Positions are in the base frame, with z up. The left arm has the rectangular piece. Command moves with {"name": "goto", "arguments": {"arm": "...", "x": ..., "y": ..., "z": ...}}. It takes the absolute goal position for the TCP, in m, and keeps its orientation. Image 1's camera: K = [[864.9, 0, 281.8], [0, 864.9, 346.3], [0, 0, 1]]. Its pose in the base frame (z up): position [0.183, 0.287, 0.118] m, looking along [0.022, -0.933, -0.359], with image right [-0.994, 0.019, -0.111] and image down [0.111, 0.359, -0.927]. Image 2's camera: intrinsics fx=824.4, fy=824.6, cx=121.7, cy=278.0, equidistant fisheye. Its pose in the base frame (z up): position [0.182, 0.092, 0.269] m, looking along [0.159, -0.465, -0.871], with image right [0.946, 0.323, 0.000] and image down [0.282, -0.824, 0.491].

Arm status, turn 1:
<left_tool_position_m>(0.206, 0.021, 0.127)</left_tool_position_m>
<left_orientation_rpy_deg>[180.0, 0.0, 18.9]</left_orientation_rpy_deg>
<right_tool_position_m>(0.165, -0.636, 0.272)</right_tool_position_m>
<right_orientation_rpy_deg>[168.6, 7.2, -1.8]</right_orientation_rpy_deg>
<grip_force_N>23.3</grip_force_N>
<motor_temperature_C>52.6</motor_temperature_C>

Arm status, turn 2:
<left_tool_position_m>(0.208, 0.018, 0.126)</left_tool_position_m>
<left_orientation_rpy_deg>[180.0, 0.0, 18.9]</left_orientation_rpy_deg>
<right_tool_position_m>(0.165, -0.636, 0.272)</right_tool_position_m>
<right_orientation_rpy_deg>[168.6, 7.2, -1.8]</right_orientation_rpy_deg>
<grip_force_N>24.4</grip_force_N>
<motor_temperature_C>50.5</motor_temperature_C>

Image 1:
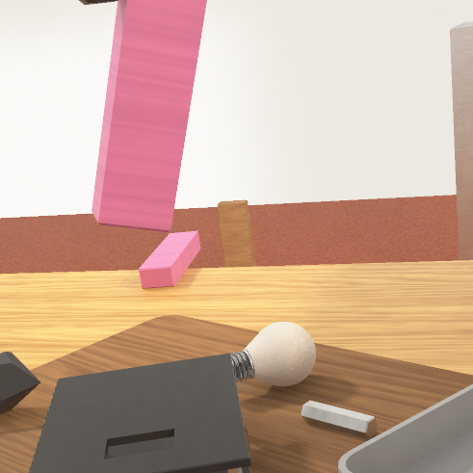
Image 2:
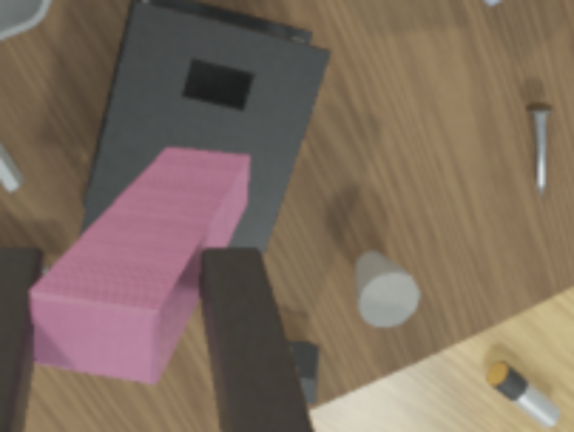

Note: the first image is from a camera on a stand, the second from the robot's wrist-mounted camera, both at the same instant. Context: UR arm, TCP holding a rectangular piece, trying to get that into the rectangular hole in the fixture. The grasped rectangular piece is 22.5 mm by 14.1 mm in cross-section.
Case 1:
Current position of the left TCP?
(0.208, 0.018, 0.126)
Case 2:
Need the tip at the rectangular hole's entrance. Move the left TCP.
{"name": "goto", "arguments": {"arm": "left", "x": 0.216, "y": 0.026, "z": 0.053}}
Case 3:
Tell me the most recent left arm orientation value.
[180.0, 0.0, 18.9]
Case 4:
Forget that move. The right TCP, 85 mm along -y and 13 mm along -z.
{"name": "goto", "arguments": {"arm": "right", "x": 0.165, "y": -0.721, "z": 0.259}}
